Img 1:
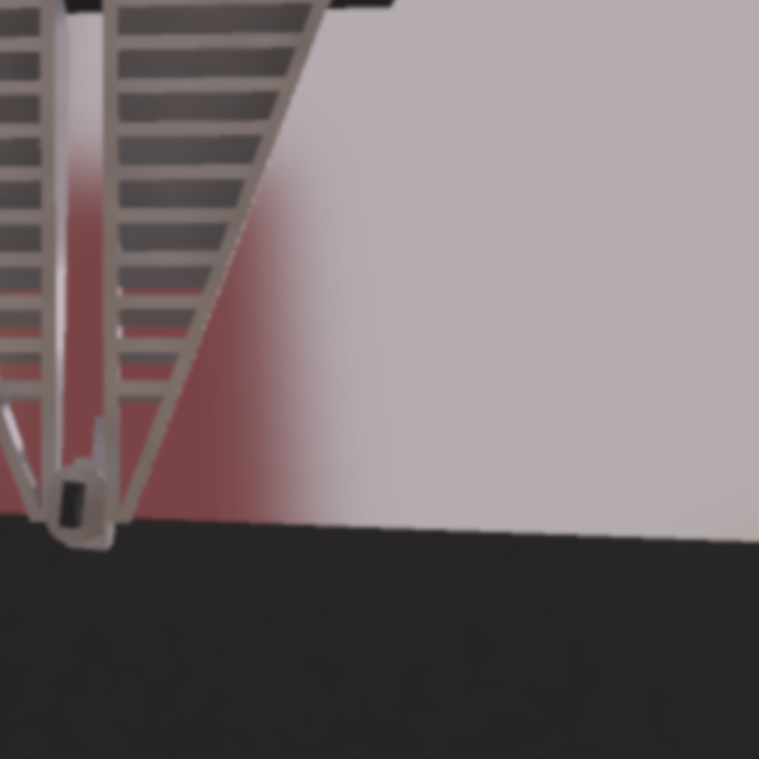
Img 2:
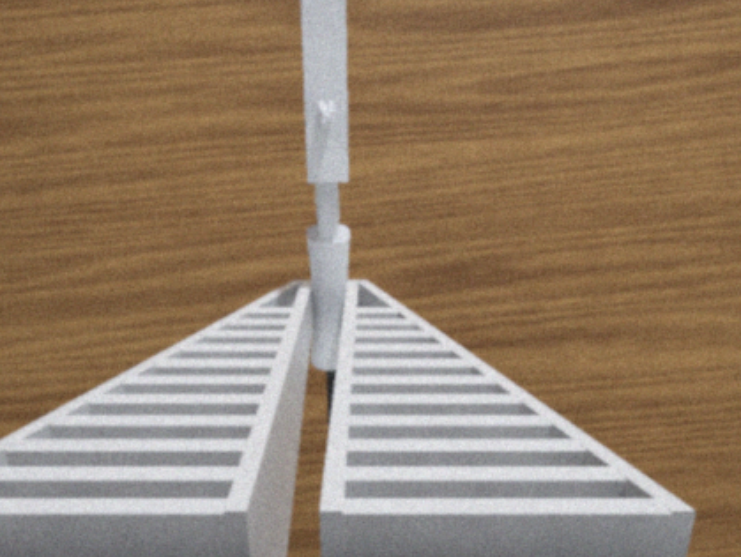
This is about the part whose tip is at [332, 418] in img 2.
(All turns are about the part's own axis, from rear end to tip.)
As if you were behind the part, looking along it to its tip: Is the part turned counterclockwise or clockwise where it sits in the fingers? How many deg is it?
counterclockwise, 5.2 degrees
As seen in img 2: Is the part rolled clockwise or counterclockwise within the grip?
counterclockwise
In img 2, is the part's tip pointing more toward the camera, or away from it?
away
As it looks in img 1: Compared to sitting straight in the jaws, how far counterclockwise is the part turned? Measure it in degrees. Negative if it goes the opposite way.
-5.2
